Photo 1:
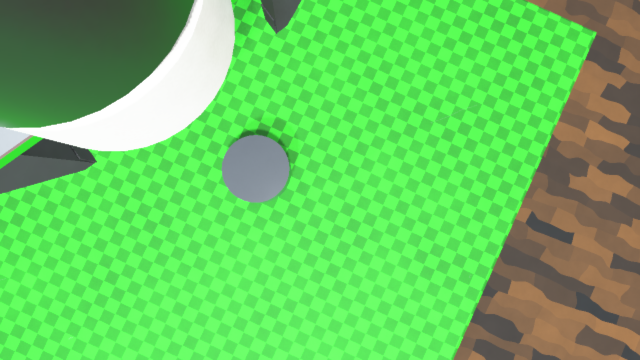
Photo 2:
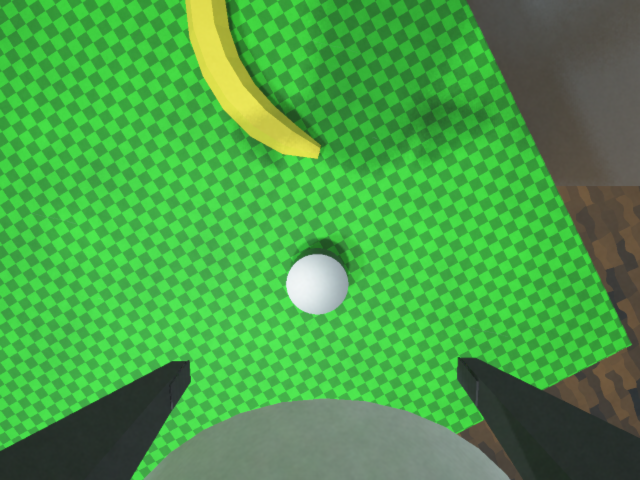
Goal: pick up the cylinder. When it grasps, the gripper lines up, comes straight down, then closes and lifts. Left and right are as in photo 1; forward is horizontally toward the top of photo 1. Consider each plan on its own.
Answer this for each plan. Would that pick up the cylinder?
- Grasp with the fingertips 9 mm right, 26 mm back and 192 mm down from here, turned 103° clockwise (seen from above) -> Yes
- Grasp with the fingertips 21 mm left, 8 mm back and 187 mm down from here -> No
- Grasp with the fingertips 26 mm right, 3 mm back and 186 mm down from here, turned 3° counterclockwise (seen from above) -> No
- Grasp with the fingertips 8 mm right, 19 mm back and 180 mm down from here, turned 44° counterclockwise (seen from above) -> Yes
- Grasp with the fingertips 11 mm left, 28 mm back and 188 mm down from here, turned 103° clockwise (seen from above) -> No
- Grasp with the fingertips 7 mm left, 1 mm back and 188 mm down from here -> No
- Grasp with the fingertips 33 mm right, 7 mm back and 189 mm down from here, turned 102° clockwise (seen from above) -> No
